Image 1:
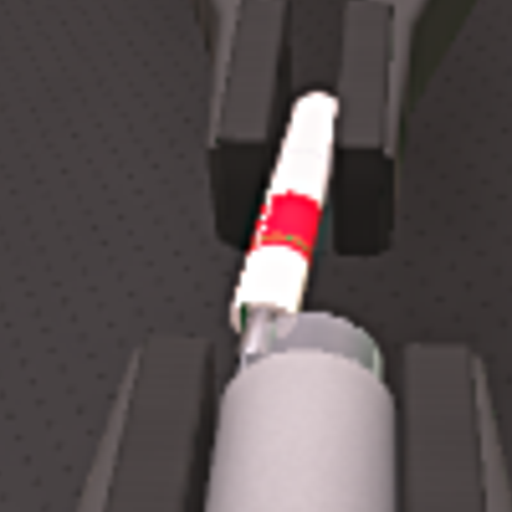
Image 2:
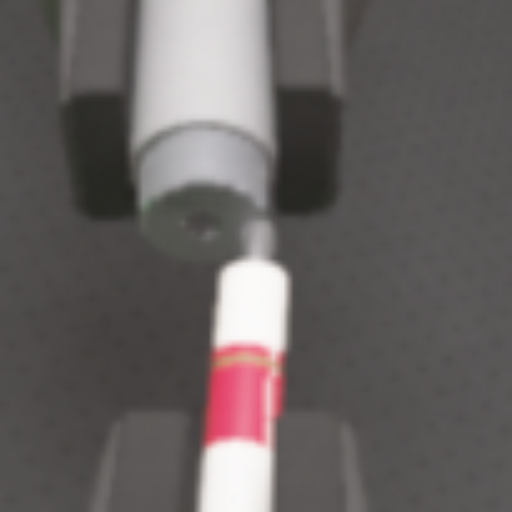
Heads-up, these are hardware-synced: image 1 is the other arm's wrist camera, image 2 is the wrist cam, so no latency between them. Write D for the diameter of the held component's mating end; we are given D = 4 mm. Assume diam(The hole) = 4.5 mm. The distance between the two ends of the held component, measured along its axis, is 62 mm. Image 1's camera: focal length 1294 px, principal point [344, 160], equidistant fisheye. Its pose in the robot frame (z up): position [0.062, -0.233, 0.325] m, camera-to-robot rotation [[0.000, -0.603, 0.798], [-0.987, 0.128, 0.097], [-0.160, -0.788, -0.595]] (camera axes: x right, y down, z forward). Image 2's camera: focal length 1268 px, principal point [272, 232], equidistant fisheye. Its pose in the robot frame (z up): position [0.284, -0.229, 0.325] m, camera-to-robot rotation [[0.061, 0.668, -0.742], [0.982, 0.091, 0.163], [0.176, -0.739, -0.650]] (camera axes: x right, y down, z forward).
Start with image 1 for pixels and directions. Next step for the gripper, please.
Swing the held component's back end 5° left, pivoting on its tip. Shift the held component 0.0068 m right and 0.0008 m towards the camera. Then push it straight in.
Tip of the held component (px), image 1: [251, 362]
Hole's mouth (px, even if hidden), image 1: [311, 367]
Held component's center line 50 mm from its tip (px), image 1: [309, 149]
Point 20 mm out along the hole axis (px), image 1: [317, 267]
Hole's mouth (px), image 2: [203, 224]
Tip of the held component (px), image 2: [258, 229]
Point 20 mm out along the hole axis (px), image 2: [203, 354]
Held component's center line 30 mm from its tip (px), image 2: [242, 433]
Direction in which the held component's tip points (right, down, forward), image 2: [0.05, -0.75, 0.66]
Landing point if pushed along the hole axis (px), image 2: [257, 224]
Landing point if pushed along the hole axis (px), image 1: [251, 367]
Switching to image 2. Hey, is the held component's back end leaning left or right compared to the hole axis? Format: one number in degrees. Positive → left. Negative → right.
5
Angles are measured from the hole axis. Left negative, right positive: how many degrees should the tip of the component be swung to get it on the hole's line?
-5°
